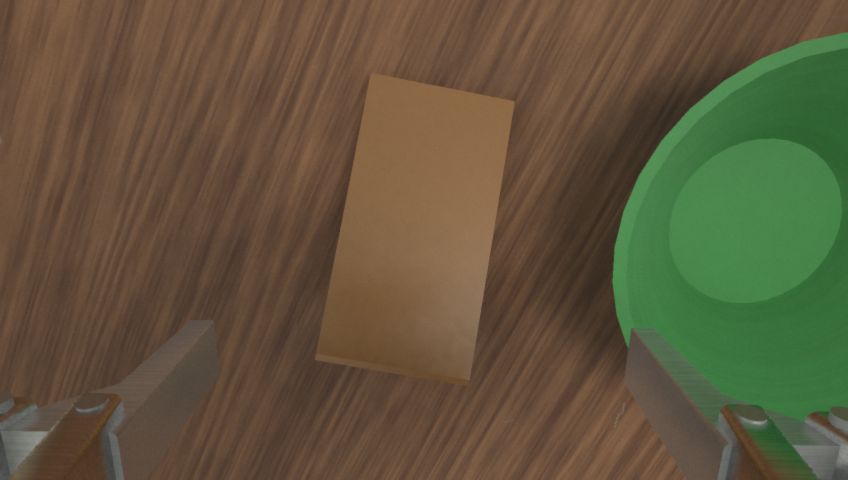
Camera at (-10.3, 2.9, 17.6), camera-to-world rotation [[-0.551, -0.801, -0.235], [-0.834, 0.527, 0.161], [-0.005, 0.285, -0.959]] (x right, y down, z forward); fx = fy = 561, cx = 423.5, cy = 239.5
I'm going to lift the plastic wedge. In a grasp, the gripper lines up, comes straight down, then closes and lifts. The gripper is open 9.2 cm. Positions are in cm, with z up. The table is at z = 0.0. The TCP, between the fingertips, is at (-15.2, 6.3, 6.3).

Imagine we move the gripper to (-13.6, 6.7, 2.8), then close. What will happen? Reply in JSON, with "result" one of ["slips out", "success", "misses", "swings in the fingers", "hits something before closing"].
{"result": "misses"}

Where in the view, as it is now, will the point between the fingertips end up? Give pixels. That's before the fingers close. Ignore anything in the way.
(380, 254)

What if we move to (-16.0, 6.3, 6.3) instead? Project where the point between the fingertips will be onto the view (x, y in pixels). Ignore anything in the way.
(442, 379)

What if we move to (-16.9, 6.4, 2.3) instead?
(452, 332)
